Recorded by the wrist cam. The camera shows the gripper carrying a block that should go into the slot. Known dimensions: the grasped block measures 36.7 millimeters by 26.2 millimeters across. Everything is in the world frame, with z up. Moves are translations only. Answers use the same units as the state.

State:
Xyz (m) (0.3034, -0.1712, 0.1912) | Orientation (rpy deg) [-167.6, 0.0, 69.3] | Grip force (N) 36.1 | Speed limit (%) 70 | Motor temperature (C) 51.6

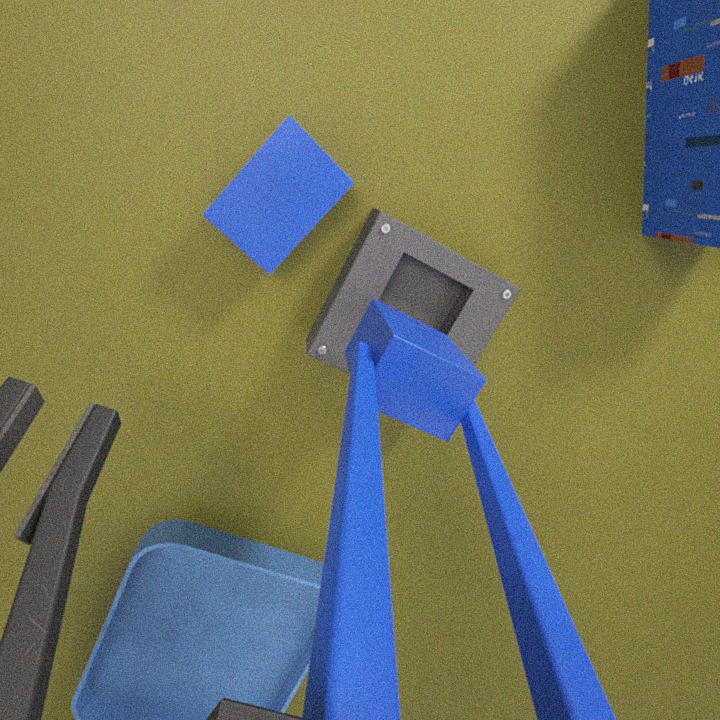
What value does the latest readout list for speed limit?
70%
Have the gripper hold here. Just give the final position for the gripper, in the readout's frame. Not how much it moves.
(0.3034, -0.1712, 0.1912)
